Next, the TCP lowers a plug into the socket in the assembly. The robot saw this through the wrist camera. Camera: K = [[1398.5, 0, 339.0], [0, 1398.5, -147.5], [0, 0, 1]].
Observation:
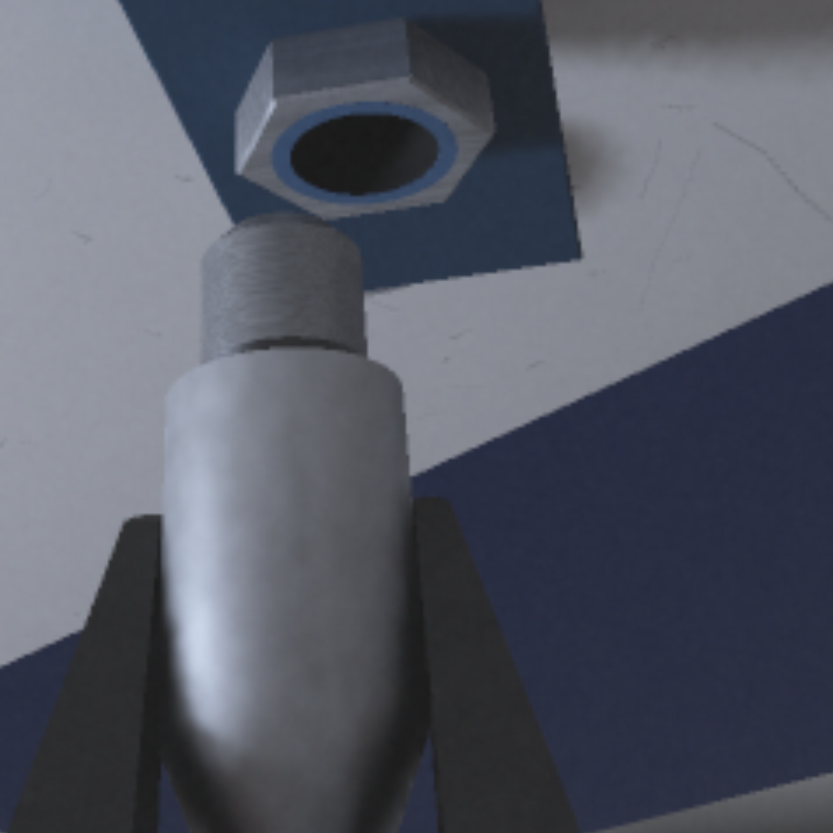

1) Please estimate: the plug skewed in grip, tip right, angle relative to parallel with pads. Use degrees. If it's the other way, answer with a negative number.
0

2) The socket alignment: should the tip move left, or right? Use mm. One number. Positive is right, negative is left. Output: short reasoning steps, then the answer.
Tip at (281, 239), socket at (364, 155)
Gap along the axis ≈ 11.4 mm
Pushed straight in, it lands at (278, 129)
Its miss has a component of 84.5 px left
Scale that way ≈ 10.53 px/mm
Offset = 84.5 / 10.53 = 8.0 mm
Answer: +8.0

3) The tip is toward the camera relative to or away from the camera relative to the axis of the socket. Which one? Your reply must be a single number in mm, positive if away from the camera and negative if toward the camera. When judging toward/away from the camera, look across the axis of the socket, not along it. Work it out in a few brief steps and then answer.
Tip at (281, 239), socket at (364, 155)
Gap along the axis ≈ 11.4 mm
Pushed straight in, it lands at (278, 129)
Its miss has a component of 30.3 px toward the camera
Scale that way ≈ 5.84 px/mm
Offset = 30.3 / 5.84 = 5.2 mm
Answer: -5.2
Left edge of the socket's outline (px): (290, 159)
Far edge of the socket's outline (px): (364, 194)
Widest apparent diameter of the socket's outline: 149 px
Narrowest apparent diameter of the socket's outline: 81 px
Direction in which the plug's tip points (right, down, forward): [-0.05, -0.73, 0.68]
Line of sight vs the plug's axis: 62 deg
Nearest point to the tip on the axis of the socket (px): (372, 263)
